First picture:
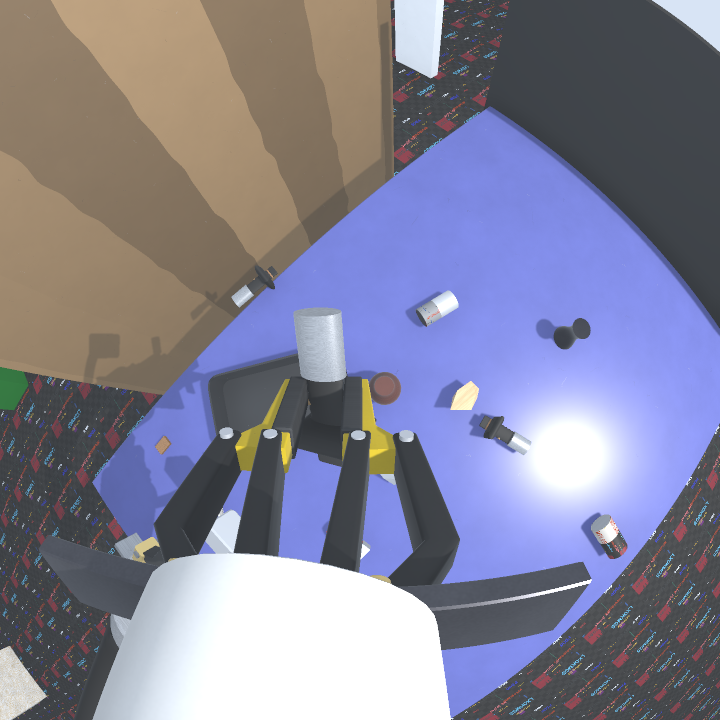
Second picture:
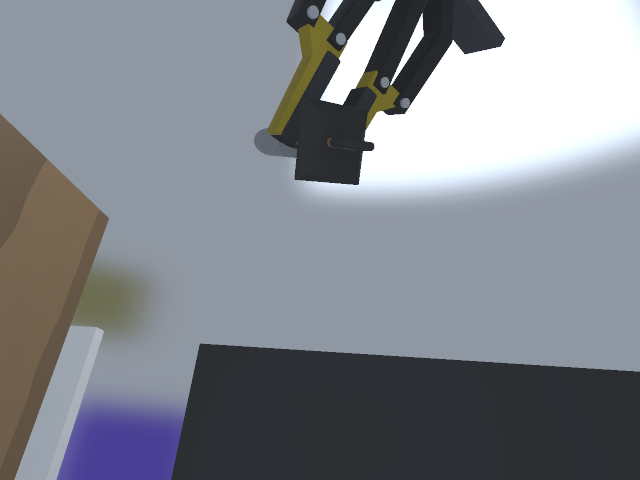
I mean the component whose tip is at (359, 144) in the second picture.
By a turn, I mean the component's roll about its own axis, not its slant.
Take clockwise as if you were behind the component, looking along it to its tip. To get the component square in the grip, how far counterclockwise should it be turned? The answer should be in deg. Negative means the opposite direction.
+26
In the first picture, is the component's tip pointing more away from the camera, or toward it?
Away
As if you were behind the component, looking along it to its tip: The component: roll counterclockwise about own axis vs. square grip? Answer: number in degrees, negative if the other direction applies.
-26
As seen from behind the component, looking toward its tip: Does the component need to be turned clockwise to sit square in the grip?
No
